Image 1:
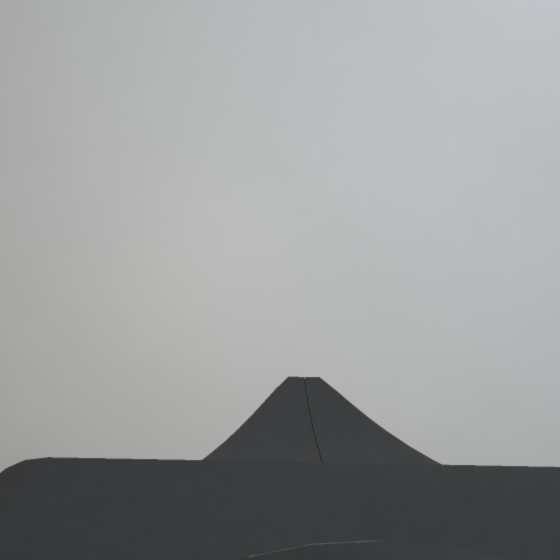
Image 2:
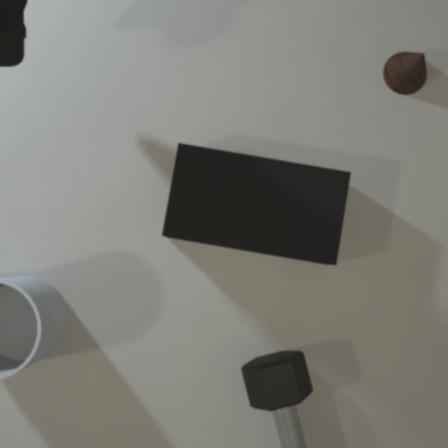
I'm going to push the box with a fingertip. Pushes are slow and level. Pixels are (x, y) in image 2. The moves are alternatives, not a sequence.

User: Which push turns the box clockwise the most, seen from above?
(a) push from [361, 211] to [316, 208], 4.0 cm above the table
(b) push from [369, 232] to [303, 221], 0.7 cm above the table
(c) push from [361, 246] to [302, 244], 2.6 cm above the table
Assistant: (c)

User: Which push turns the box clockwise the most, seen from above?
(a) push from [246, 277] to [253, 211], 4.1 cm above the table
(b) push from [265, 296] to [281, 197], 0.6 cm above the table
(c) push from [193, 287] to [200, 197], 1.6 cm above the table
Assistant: (c)

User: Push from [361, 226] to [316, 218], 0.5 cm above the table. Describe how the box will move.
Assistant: It slides along with almost no turn.

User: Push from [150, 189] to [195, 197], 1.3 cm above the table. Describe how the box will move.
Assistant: It slides along with almost no turn.

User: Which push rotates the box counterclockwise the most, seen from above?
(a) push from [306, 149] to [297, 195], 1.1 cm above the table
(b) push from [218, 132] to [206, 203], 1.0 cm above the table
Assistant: (b)
